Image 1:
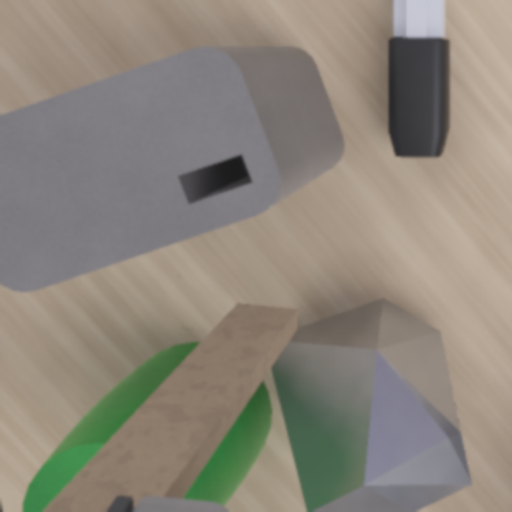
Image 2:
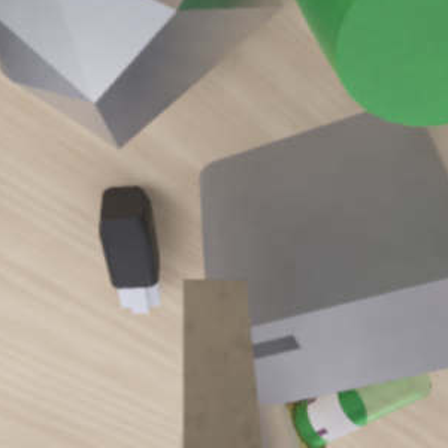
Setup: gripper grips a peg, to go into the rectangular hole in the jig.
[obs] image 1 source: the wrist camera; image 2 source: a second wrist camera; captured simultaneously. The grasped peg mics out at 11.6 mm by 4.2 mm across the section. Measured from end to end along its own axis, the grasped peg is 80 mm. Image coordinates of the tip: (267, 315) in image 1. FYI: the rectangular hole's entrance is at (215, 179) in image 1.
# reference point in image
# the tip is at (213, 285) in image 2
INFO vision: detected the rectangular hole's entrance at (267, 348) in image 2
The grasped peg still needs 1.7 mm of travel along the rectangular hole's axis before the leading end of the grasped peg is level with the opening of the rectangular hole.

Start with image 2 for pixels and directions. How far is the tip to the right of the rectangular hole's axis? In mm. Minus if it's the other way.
-9
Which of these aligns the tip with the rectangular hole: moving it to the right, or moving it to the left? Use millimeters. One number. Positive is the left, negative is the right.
-9
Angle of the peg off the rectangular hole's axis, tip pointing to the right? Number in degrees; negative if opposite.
1
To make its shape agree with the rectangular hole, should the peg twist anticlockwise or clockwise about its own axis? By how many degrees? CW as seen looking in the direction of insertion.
25° anticlockwise
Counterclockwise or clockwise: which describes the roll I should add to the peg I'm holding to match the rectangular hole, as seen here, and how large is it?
Counterclockwise, 25°.
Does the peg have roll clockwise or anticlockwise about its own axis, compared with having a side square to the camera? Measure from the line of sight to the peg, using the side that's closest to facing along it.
clockwise
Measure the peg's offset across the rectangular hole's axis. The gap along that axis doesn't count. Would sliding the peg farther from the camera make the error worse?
No
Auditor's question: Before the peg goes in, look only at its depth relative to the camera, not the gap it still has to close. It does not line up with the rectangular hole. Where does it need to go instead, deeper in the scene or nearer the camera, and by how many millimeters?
Deeper in the scene, 27 mm
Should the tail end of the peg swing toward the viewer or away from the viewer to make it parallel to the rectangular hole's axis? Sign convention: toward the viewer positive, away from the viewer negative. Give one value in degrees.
-3
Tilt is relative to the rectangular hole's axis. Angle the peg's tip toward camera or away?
toward
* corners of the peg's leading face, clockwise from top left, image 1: (238, 302), (298, 308), (297, 328), (237, 323)
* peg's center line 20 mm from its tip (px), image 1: (227, 366)
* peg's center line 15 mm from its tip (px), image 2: (217, 360)
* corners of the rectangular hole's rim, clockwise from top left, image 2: (233, 349), (292, 334), (301, 348), (243, 362)
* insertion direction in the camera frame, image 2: [0.00, -0.63, 0.78]
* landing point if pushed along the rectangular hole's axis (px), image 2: (213, 277)
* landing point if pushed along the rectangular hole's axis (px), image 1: (270, 312)
